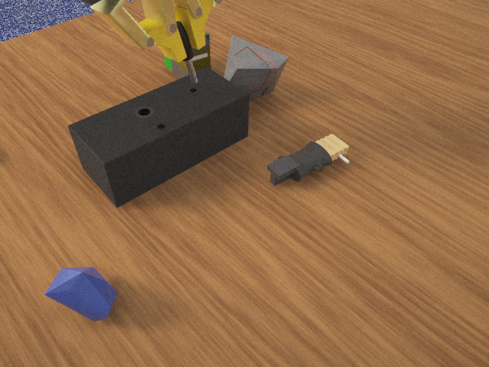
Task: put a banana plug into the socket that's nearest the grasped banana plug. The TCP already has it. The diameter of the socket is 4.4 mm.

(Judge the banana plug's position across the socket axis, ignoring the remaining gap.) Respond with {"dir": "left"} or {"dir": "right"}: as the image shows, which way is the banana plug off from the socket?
{"dir": "right"}
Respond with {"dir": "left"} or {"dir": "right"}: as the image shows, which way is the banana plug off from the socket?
{"dir": "right"}
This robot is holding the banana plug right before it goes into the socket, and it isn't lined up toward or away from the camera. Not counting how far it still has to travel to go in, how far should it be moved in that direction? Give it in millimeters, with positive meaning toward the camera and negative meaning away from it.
-1.9 mm
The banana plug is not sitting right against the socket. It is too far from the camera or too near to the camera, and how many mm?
Too near to the camera, by 1.9 mm.
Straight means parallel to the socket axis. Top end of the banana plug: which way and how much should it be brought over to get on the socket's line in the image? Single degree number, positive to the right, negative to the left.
11.7°
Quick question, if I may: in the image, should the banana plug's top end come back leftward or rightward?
It should come back 11.7° rightward.
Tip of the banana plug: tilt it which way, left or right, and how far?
11.7° to the left
